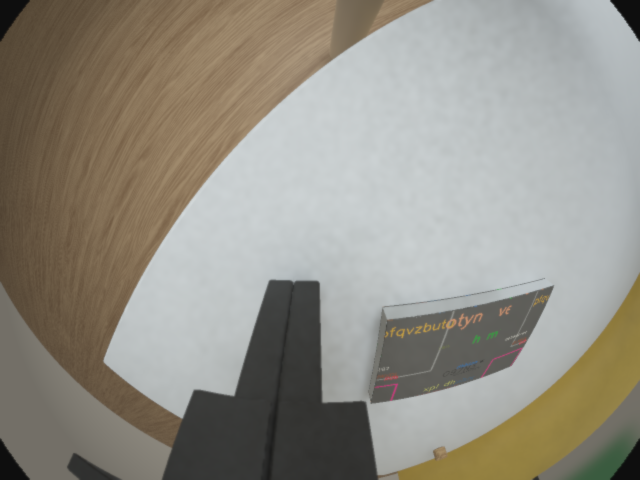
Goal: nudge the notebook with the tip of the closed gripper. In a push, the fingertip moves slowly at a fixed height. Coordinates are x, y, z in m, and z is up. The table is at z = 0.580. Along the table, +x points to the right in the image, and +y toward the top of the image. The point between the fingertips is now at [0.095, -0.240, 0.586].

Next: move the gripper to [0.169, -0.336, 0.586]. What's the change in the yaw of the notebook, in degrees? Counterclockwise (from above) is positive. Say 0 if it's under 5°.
24

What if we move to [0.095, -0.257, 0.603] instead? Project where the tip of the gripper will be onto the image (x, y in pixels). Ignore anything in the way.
[293, 343]

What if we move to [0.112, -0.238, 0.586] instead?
[330, 289]
